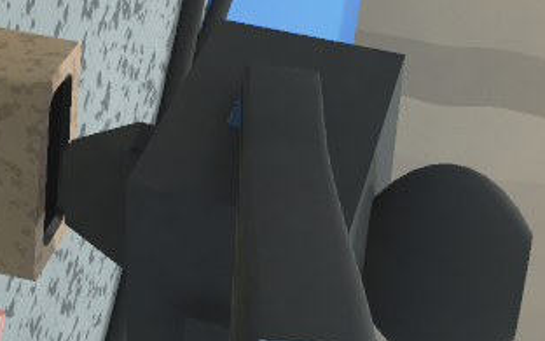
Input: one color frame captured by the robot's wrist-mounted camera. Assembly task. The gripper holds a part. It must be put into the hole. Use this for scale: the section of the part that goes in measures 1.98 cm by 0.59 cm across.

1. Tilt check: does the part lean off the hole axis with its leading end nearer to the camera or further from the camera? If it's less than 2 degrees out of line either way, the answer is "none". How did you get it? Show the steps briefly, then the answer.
If it were straight, the part would be seen about 75° from end-on
It's seen about 72° from end-on
Its back end leans 75 - 72 = 3° nearer to the camera, so its leading end points further from the camera
=> further

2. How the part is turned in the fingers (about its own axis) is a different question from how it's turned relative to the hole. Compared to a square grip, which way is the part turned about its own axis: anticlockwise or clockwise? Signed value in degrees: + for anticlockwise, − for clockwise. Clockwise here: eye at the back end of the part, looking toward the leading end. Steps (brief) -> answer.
Across its leading end, its midline runs from (67, 145) to (69, 217)
Square in the fingers, that would run from (70, 142) to (67, 221)
So it's rolled about 9° anticlockwise
=> 9

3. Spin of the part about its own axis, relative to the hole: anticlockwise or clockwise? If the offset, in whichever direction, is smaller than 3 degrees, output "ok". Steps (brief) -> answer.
Across its leading end, its midline runs from (67, 145) to (69, 217)
Matched to the hole, that would run from (70, 142) to (67, 221)
So it's rolled about 9° anticlockwise
=> anticlockwise

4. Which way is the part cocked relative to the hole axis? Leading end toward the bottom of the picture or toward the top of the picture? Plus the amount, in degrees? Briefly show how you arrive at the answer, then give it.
Leading end at (68, 182)
50 mm back along its center line: (465, 274)
If it were straight, that would be at (467, 261)
The difference has a component of 12.0 px toward the bottom of the picture
At about 8.81 px/mm, that's 12.0 / 8.81 = 1.4 mm
Its back end leans asin(1.4 / 50) = 2° that way, so its leading end points toward the top of the picture
=> 2 degrees up
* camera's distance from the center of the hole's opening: 17.1 cm
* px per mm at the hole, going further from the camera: 2.2
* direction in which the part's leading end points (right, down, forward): [-0.96, -0.16, 0.23]
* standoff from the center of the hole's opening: 2.8 mm
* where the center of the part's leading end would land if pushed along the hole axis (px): (48, 177)
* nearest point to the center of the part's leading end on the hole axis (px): (78, 164)
